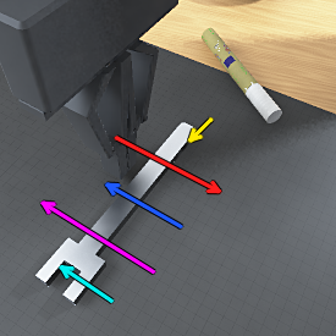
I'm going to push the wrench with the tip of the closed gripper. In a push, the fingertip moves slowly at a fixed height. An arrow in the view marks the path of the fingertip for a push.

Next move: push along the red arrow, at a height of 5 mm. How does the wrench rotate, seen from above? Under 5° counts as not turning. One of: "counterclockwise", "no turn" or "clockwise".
clockwise
